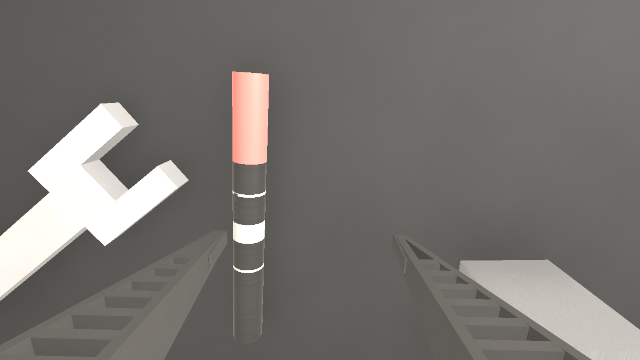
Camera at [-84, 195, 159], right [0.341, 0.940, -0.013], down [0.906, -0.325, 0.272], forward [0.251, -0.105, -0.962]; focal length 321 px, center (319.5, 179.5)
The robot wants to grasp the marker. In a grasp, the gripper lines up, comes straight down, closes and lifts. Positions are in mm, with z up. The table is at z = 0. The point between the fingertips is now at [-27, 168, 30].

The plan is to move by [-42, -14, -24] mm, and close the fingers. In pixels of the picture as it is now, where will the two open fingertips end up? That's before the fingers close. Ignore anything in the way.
[179, 150] and [329, 153]

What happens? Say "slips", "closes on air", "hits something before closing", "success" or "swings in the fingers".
success

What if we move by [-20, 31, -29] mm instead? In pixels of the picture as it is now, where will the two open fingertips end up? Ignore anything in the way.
[284, 157] and [429, 160]

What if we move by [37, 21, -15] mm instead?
[302, 273] and [446, 276]

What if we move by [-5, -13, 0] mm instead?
[196, 234] and [361, 238]

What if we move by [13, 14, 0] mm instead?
[268, 251] and [431, 255]
